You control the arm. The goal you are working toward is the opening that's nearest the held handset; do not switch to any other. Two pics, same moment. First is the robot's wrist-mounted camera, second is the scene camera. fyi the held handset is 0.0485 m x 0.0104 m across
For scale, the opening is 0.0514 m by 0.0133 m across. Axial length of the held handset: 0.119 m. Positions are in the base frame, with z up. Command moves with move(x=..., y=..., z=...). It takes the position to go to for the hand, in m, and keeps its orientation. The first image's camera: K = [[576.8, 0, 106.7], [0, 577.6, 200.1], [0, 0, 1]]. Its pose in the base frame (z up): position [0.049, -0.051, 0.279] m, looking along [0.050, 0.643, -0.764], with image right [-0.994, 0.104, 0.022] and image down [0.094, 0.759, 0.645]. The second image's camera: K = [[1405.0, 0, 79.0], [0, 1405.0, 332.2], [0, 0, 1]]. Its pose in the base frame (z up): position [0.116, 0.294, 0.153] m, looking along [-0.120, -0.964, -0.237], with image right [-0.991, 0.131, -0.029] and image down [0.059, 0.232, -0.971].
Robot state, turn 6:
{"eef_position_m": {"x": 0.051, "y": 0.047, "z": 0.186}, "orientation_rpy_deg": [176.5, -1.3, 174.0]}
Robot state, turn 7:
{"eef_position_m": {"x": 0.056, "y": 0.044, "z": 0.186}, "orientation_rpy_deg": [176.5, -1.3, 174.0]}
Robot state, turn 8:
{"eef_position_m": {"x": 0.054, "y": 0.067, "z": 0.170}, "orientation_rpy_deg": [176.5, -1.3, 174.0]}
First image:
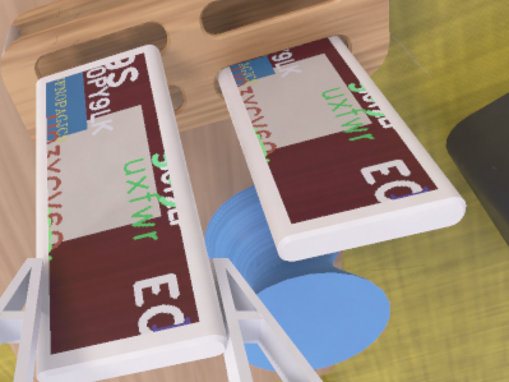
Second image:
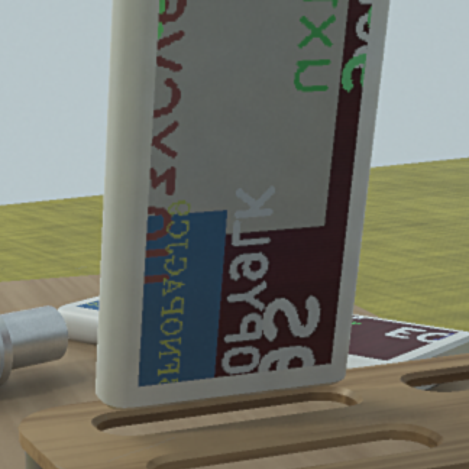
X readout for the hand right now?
0.054 m
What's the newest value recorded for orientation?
[176.5, -1.3, 174.0]
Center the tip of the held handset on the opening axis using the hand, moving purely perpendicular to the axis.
move(x=0.052, y=0.064, z=0.170)
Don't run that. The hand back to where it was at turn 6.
move(x=0.051, y=0.047, z=0.186)
